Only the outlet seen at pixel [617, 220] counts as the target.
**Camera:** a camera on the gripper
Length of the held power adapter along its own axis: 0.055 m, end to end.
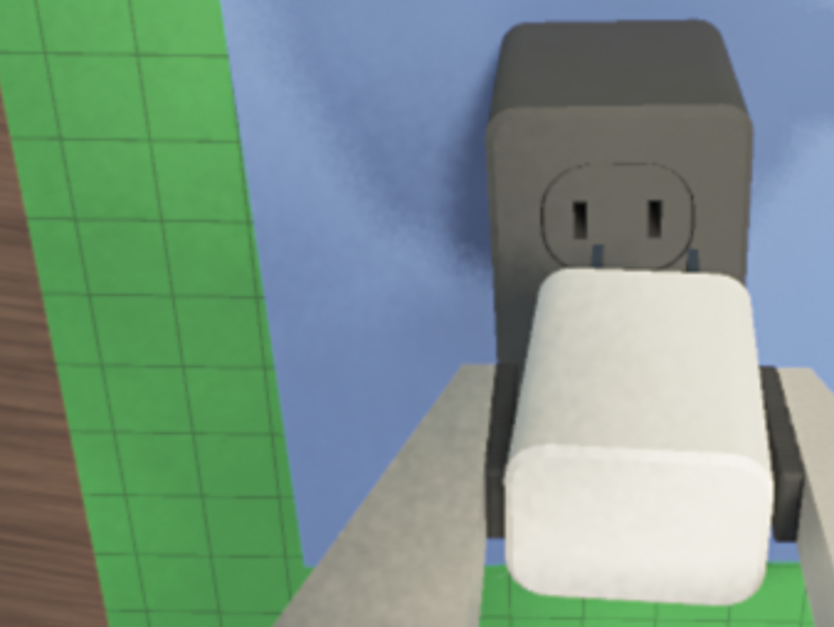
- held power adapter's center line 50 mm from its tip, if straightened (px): (669, 502)
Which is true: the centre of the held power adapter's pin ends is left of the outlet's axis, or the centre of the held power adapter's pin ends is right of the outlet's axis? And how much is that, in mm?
right, 3 mm
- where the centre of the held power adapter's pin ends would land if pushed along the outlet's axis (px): (632, 147)
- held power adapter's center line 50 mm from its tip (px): (637, 501)
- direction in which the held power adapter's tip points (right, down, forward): [0.07, -0.45, 0.89]
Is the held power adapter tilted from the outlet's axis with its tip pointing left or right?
right
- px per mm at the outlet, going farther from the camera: 5.3
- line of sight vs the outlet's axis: 26°
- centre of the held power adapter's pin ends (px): (644, 266)
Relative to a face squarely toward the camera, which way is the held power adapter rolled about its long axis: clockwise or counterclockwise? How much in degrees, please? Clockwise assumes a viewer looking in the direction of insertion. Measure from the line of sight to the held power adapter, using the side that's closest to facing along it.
clockwise, 1°
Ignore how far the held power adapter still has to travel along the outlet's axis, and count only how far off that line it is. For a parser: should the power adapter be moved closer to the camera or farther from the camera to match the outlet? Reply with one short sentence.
It should be moved farther from the camera.
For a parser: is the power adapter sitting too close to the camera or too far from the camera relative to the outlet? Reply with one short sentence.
It is too close to the camera.
